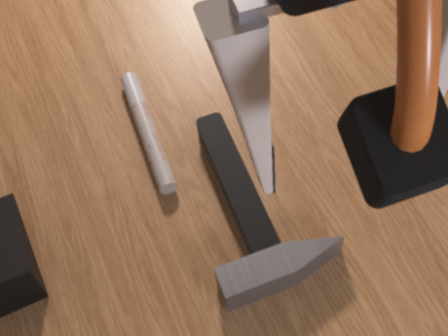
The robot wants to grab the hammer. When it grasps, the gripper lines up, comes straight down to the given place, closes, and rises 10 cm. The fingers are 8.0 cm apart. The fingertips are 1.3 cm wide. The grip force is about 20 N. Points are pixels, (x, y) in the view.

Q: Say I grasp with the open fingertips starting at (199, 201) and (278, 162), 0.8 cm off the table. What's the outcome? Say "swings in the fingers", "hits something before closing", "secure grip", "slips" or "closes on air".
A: swings in the fingers
